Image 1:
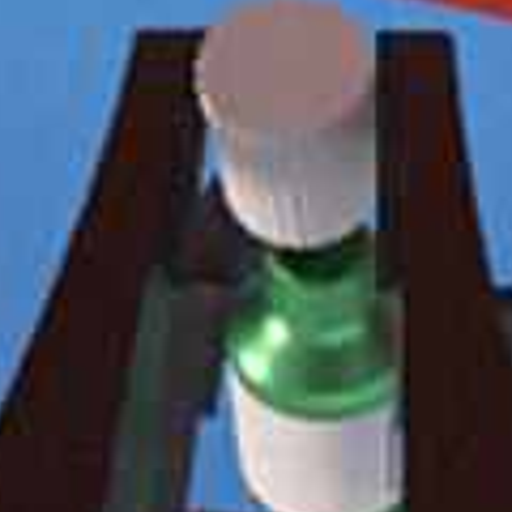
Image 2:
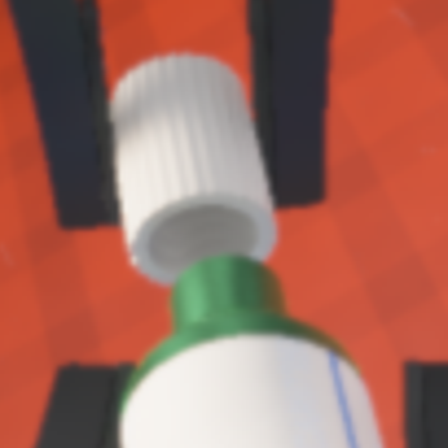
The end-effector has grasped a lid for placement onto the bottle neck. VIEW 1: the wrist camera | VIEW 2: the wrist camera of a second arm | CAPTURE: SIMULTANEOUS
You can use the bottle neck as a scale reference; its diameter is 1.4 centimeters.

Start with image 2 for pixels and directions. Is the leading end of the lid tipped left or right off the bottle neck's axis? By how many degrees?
Right, 2.0 deg
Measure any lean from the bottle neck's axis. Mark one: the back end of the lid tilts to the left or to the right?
left
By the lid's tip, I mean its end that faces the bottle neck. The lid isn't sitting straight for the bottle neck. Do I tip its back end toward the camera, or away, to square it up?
Away
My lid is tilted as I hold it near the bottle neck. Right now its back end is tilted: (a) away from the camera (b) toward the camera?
b
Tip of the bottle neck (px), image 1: (321, 244)
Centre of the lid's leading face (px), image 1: (304, 178)
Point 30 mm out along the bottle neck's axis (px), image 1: (314, 82)
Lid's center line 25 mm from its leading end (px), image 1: (284, 67)
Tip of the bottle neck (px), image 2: (226, 297)
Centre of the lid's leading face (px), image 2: (203, 242)
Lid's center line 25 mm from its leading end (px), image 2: (178, 108)
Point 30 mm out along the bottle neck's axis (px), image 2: (205, 160)
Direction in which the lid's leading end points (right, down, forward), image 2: [0.19, 0.65, -0.74]
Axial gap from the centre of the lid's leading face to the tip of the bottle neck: 12.4 mm
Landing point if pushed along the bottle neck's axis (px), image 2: (212, 303)
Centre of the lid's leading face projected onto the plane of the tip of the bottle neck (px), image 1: (307, 240)
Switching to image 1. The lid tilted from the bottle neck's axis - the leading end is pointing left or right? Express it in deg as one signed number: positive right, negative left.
3.4
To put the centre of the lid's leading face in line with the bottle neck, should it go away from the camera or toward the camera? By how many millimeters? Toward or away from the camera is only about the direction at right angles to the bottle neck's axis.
Toward, 0.8 mm
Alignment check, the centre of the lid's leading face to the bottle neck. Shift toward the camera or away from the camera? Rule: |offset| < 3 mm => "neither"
neither
